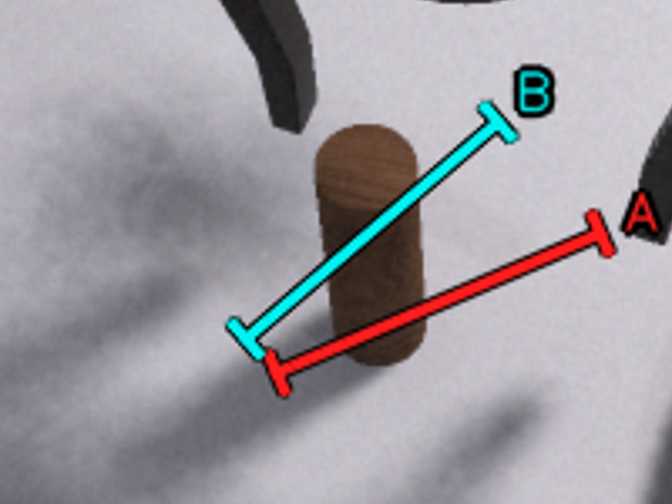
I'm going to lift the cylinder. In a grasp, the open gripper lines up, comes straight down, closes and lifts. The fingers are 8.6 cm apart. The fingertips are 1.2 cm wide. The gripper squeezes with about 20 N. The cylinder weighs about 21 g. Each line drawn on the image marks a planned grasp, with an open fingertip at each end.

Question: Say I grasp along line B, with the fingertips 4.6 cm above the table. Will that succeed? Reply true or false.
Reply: true
